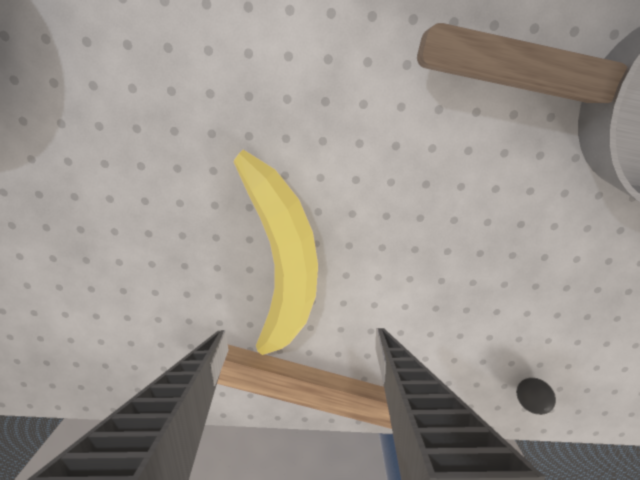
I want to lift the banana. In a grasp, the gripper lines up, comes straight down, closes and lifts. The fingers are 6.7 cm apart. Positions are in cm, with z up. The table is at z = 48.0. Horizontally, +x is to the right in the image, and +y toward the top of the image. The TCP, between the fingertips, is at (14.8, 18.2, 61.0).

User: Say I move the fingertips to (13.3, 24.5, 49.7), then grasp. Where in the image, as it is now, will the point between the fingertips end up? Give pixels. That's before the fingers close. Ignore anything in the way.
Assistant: (286, 160)

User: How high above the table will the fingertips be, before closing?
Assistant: 1.7 cm

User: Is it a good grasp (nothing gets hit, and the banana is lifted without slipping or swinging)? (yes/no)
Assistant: no
